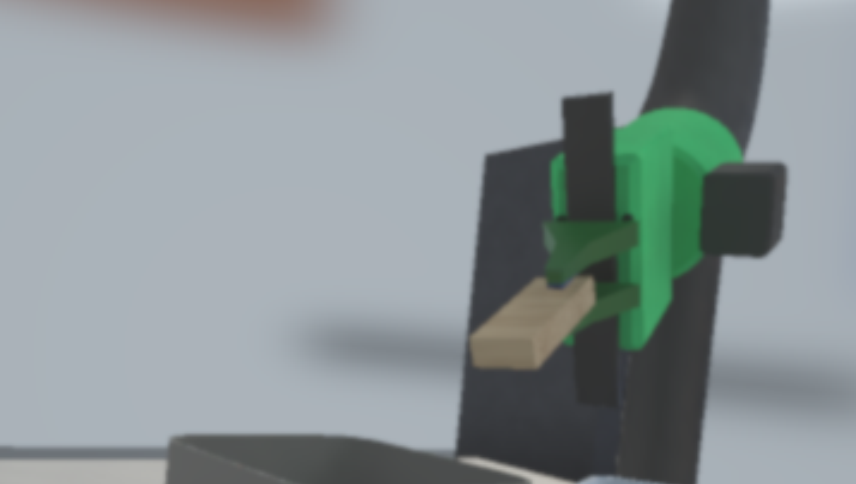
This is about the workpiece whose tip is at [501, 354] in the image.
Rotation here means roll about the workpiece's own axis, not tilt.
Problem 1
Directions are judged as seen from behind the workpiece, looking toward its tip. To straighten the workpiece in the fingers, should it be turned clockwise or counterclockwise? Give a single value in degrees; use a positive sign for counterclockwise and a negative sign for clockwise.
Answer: 4
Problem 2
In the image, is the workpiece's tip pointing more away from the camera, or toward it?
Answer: toward
